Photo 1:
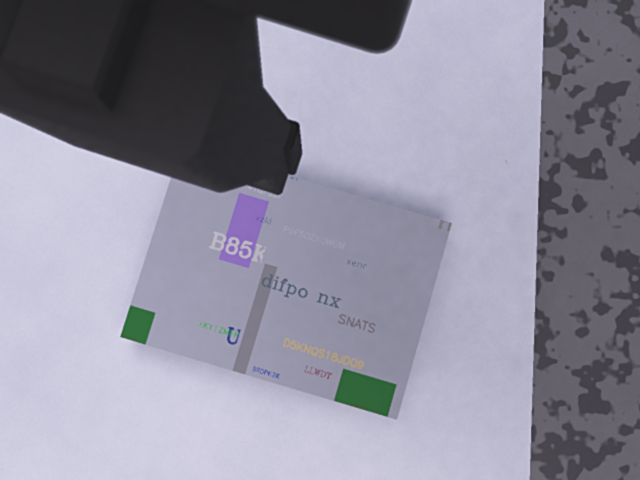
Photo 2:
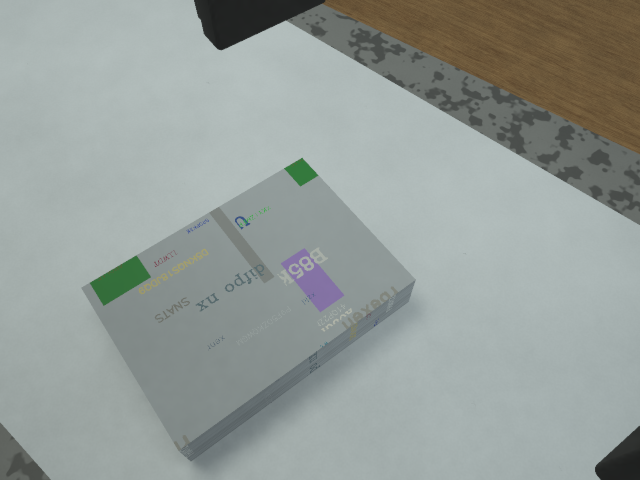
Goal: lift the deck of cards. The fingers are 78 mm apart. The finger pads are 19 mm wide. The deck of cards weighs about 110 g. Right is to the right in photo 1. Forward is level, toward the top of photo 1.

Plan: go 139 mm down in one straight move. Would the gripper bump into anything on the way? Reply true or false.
true
